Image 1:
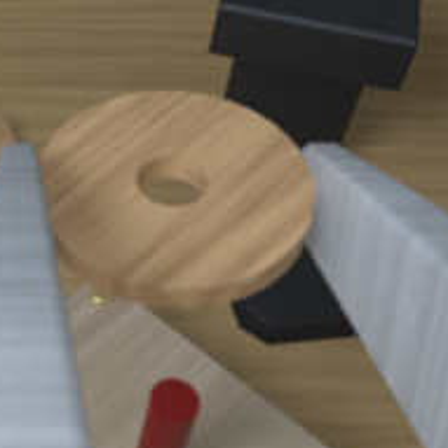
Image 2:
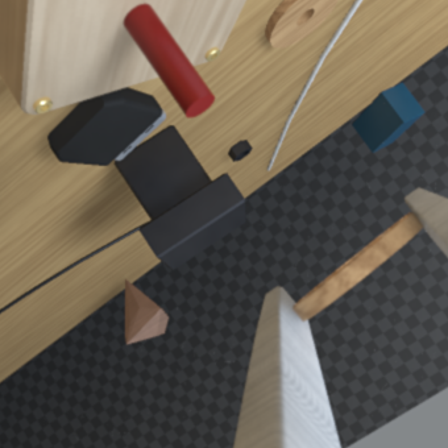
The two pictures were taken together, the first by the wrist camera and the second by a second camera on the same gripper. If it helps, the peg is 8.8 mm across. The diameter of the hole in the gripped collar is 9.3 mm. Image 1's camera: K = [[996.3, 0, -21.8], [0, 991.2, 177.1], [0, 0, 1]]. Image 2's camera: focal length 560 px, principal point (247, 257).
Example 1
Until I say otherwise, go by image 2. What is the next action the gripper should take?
Tilt the gripped collar's back end 4 deg left, pivoting on its leading end. Move the gripped collar 8.4 mm left and 1.0 mm away from the camera. Then guide it straight on.
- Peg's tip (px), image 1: (175, 400)
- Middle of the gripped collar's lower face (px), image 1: (170, 202)
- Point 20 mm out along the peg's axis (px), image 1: (193, 337)
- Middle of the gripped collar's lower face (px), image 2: (350, 260)
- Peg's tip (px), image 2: (200, 106)
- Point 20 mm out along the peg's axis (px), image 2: (244, 170)
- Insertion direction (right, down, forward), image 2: [-0.56, -0.82, 0.12]
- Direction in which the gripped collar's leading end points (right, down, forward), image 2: [-0.62, -0.77, 0.10]
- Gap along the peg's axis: 53.1 mm
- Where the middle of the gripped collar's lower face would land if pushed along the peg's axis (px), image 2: (226, 85)
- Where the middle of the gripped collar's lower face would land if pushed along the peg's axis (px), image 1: (126, 400)
